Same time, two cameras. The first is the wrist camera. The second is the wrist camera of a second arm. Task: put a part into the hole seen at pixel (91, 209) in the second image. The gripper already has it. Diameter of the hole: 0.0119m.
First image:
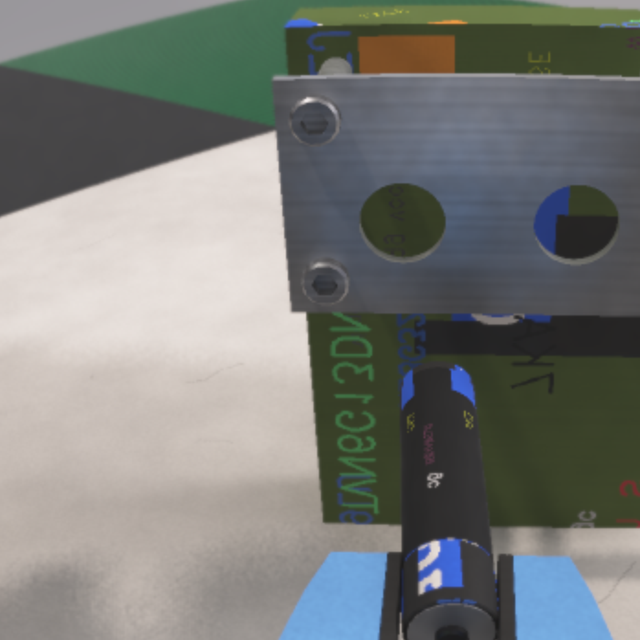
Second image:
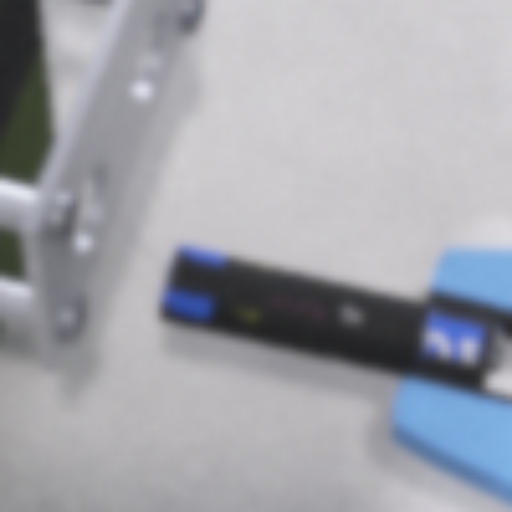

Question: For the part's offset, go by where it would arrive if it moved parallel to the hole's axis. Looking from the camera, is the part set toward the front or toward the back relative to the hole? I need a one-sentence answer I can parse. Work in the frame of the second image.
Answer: It is set toward the back.

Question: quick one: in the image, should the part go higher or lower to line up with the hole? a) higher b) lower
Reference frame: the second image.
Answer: a

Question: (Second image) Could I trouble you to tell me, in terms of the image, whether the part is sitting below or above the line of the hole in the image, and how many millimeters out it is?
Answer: Below, 6 mm

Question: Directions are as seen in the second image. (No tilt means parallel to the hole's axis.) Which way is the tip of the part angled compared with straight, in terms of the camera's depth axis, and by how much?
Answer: Toward the camera, 4°

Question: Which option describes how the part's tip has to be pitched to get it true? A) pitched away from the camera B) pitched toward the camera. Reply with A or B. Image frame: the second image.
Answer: A

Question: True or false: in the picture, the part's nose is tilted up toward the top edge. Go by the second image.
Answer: False

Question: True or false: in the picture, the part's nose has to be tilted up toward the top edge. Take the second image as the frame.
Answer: True

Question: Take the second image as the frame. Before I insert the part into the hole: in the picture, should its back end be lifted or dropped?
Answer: Dropped
